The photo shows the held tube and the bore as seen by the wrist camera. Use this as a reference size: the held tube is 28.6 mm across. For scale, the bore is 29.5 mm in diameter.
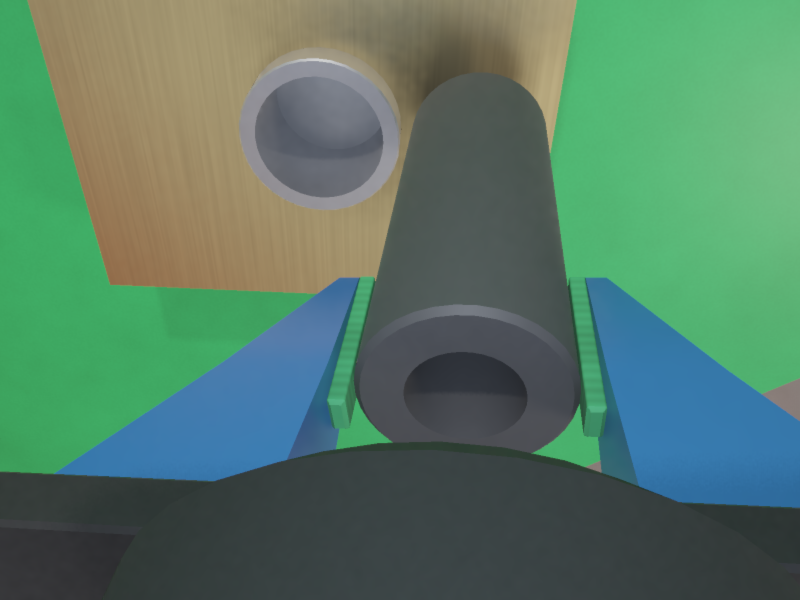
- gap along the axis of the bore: 8.2 mm
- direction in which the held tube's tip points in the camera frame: [0.11, -0.61, 0.78]
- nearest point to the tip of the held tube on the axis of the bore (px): [314, 156]
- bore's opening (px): [319, 140]
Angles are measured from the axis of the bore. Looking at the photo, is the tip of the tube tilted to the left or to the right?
To the right.
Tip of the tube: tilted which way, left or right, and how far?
4.3° to the right
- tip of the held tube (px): [478, 138]
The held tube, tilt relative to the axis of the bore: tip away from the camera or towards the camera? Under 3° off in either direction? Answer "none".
none
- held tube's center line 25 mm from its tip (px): [475, 196]
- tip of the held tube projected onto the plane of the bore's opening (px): [476, 123]
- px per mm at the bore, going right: 4.4
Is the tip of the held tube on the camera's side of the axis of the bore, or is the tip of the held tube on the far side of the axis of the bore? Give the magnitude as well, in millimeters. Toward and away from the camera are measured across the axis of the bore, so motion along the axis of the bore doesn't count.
8.0 mm to the camera's side
